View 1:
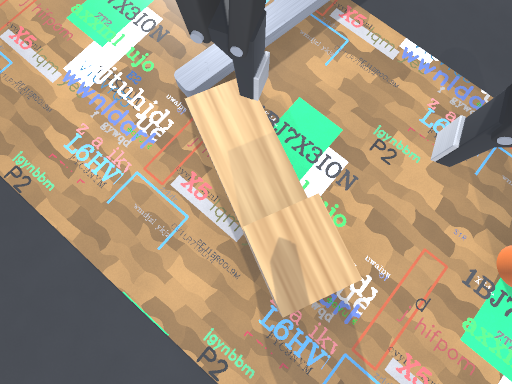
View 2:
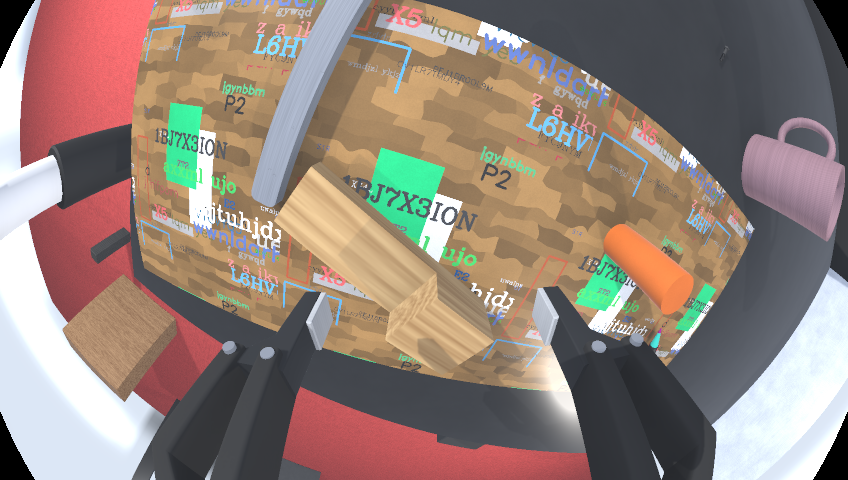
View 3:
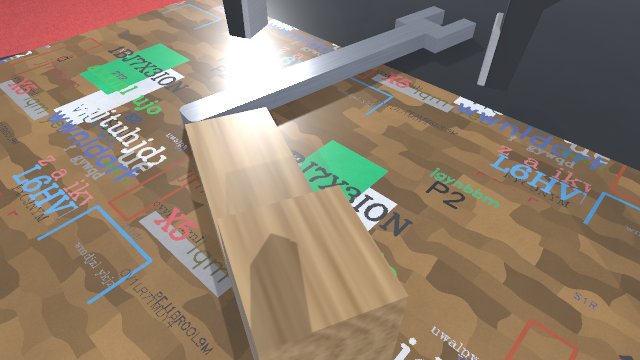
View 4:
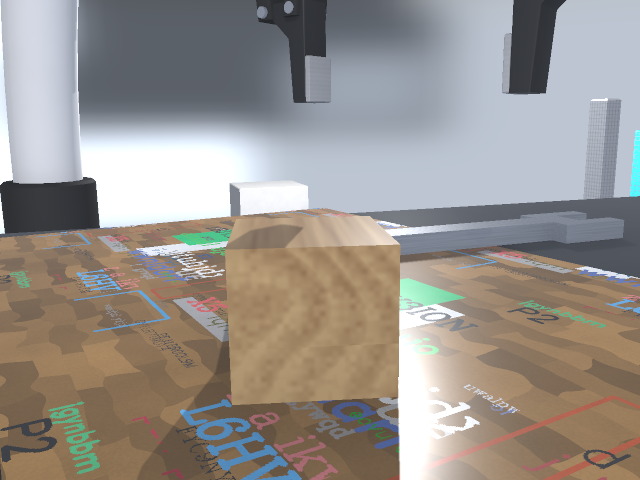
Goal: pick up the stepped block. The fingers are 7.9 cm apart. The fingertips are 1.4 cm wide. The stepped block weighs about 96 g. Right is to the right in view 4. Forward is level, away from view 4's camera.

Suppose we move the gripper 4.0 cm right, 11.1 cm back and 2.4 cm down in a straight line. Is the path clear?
Yes
